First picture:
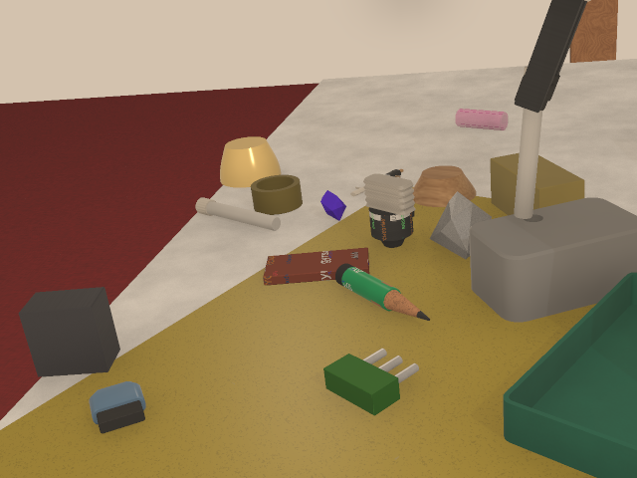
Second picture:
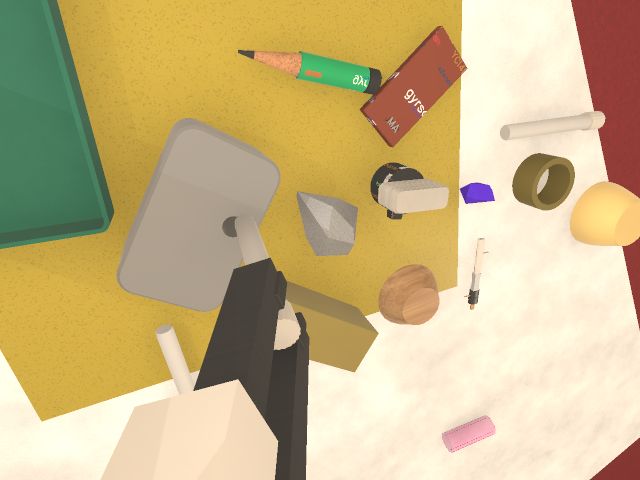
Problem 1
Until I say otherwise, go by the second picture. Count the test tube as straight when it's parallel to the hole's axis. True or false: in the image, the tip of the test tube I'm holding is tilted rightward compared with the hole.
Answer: True
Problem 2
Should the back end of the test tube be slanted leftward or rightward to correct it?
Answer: It should be slanted rightward.
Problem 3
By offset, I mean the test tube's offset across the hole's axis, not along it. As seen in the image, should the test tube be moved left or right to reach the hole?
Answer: Left
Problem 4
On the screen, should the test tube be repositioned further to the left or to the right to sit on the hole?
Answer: It should be repositioned further to the left.
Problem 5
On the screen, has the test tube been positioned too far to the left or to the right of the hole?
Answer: It has been positioned too far to the right.
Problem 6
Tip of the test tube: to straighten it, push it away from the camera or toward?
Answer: Away
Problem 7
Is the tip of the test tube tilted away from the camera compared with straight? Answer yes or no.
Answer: no
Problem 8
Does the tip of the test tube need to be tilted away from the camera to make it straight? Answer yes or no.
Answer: yes
